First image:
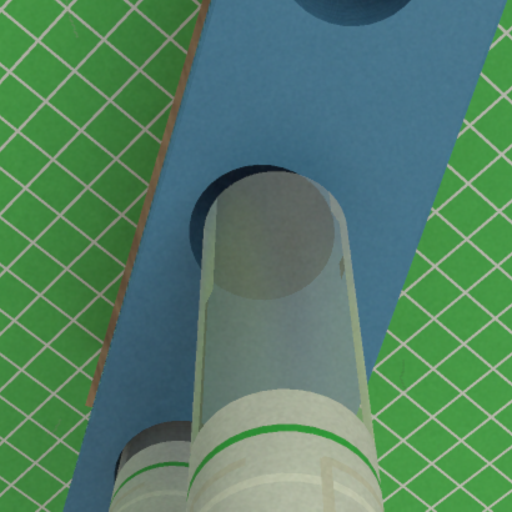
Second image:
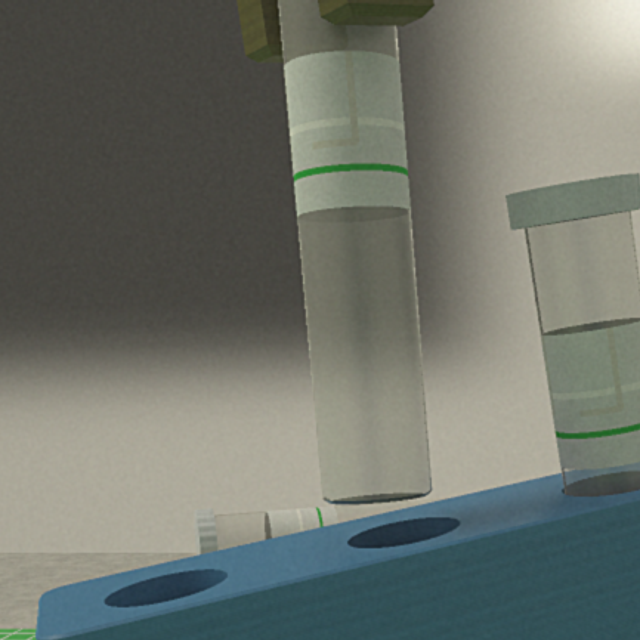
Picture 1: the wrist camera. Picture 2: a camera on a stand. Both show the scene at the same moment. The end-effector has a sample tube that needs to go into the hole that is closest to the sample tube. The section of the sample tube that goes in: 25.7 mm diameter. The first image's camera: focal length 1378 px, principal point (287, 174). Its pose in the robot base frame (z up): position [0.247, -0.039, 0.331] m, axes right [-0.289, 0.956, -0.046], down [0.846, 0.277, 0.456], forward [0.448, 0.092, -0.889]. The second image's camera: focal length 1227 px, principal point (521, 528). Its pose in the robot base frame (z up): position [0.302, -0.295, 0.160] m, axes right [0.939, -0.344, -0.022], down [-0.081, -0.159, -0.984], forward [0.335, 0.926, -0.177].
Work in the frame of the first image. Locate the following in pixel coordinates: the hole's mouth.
(261, 233)
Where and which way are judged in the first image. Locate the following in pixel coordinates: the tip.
(275, 232)
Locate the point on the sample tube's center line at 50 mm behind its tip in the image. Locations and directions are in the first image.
(281, 399)
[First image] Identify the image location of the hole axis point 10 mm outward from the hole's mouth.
(260, 254)
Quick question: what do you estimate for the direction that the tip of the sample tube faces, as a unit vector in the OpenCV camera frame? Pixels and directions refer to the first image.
[-0.02, -0.45, 0.89]
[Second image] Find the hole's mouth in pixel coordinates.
(403, 532)
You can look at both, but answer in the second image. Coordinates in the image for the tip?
(378, 498)
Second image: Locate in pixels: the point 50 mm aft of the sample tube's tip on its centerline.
(360, 282)
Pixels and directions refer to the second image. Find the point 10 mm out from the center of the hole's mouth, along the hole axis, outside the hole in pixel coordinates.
(396, 491)
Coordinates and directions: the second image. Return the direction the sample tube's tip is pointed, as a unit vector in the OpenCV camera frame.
[0.07, 0.99, 0.12]
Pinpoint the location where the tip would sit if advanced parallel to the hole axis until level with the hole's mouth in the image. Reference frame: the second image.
(384, 535)
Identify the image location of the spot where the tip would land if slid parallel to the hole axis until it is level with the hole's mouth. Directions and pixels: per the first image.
(276, 214)
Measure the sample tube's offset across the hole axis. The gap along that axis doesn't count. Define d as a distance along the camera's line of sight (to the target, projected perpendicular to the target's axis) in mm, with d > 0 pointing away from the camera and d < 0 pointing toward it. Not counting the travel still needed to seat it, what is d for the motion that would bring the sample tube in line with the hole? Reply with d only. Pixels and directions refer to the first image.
4
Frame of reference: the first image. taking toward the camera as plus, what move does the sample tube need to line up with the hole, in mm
-4 mm
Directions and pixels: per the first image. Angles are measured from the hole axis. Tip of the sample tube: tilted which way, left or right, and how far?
2° to the left
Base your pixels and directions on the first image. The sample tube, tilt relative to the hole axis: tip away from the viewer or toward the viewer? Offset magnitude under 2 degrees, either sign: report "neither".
Toward
